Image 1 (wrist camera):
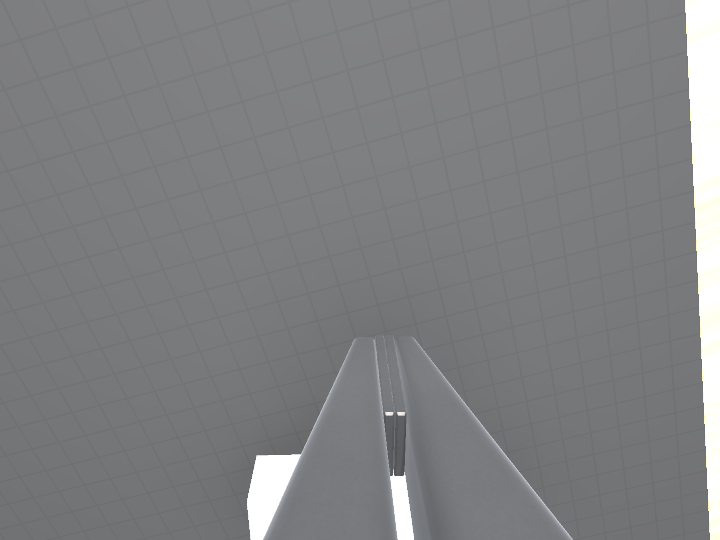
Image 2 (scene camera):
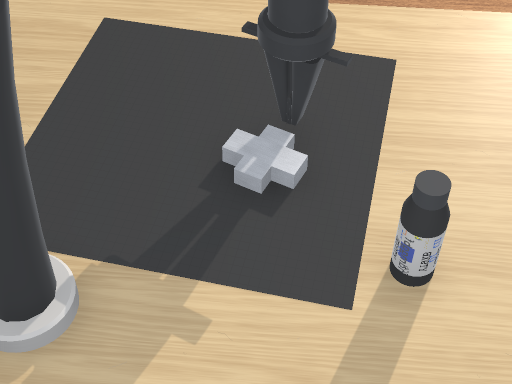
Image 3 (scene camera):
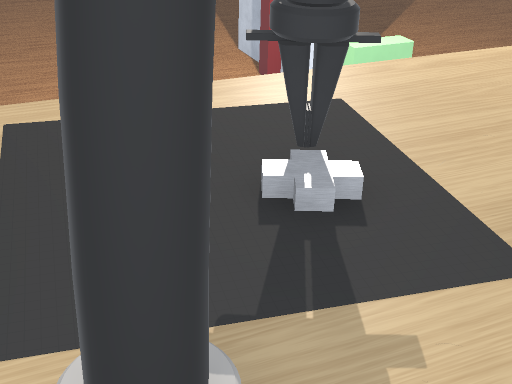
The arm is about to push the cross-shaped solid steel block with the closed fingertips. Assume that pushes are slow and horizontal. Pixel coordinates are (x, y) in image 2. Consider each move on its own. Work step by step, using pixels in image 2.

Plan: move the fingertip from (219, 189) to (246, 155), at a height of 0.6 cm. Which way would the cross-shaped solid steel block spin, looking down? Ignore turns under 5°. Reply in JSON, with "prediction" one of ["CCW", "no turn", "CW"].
Center of mass: (264, 158)
Looking along the push, its line passes 2.0 cm left of the center of mass.
Pushing on the left turns it clockwise.
Answer: {"prediction": "CW"}

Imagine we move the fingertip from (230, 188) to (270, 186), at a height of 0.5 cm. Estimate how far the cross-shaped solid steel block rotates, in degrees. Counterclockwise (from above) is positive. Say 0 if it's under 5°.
Center of mass: (264, 158)
Looking along the push, its line passes 3.3 cm right of the center of mass.
Pushing on the right turns it counterclockwise.
Answer: 32

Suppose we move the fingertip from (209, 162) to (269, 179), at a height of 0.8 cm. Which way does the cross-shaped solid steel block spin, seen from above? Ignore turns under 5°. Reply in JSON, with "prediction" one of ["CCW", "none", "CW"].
Center of mass: (264, 158)
Looking along the push, its line passes 2.4 cm right of the center of mass.
Pushing on the right turns it counterclockwise.
Answer: {"prediction": "CCW"}

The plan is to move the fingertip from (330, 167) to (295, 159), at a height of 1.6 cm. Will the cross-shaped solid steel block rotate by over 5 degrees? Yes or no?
Center of mass: (264, 158)
Looking along the push, its line passes 0.1 cm right of the center of mass.
That leaves almost no lever to turn it.
Answer: No

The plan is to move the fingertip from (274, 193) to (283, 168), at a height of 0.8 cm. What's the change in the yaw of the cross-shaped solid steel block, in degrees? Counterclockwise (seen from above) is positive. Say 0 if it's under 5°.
Center of mass: (264, 158)
Looking along the push, its line passes 2.1 cm right of the center of mass.
Pushing on the right turns it counterclockwise.
Answer: 18

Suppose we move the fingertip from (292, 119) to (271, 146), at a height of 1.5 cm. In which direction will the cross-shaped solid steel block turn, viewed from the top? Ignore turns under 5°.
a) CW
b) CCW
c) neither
Center of mass: (264, 158)
The line of the push goes through the center of mass.
That leaves almost no lever to turn it.
Answer: c

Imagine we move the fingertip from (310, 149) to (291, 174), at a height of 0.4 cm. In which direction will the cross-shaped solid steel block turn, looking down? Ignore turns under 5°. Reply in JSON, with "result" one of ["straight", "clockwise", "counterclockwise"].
Center of mass: (264, 158)
Looking along the push, its line passes 3.1 cm left of the center of mass.
Pushing on the left turns it clockwise.
Answer: {"result": "clockwise"}
